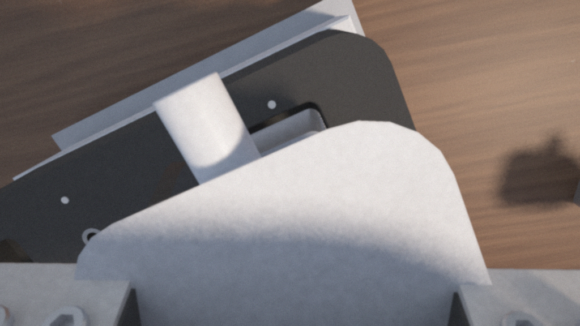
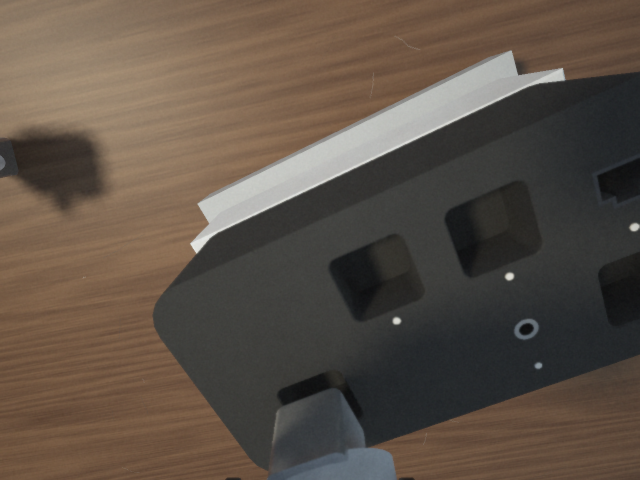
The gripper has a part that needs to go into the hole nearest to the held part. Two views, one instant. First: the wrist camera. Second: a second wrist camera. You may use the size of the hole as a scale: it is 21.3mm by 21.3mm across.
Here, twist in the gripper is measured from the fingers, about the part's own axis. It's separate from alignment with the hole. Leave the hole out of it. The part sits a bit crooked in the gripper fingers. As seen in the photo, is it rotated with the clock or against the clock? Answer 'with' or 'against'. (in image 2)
against
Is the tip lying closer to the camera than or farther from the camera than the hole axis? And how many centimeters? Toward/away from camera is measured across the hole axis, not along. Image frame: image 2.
Farther, 0.02 cm
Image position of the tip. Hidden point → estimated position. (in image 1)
(294, 157)
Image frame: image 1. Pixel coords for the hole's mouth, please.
(294, 150)
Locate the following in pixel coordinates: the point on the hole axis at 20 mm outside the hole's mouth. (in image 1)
(294, 179)
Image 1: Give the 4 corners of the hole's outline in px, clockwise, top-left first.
(241, 132), (314, 98), (346, 168), (276, 198)
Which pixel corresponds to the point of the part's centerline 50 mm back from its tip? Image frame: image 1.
(292, 284)
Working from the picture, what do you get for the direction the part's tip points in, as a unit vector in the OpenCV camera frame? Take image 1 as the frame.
[0.01, -0.35, 0.94]
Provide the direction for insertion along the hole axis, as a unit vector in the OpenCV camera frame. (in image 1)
[0.01, -0.35, 0.94]
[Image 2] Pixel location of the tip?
(320, 420)
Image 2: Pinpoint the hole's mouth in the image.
(320, 405)
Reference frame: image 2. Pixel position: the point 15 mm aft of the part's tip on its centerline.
(320, 467)
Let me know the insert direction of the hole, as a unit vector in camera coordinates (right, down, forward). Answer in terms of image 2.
[0.00, -0.35, 0.94]
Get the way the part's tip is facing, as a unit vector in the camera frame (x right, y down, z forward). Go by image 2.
[0.00, -0.35, 0.94]
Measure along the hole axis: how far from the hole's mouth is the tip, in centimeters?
0.57 cm
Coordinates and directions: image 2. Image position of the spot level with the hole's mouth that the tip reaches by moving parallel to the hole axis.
(320, 405)
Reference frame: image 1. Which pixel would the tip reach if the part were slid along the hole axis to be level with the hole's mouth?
(294, 150)
